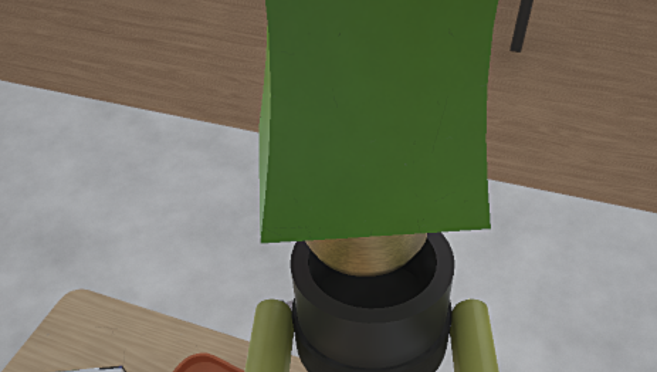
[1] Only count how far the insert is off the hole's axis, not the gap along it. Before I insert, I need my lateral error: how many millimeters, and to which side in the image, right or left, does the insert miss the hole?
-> 2 mm, left

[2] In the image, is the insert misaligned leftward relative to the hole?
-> Yes

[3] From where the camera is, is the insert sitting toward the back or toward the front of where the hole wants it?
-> front

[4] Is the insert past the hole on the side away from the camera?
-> No

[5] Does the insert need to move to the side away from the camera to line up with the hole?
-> Yes
